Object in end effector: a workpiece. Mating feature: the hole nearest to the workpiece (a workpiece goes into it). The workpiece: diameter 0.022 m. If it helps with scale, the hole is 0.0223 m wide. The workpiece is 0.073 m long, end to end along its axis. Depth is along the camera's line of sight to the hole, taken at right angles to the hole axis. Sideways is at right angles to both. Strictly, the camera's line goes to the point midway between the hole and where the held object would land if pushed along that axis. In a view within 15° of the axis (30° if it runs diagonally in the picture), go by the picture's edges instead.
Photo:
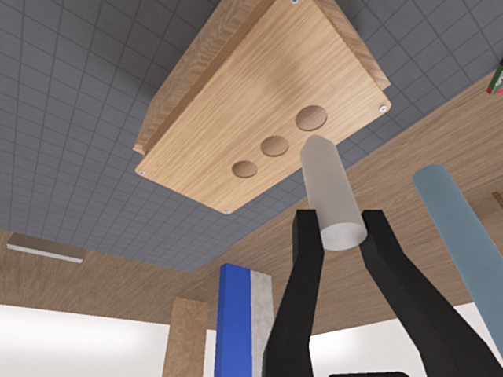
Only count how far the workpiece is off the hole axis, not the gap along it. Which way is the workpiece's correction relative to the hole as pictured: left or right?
Right

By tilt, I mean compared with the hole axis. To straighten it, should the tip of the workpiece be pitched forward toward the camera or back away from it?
The tip should be pitched forward toward the camera.
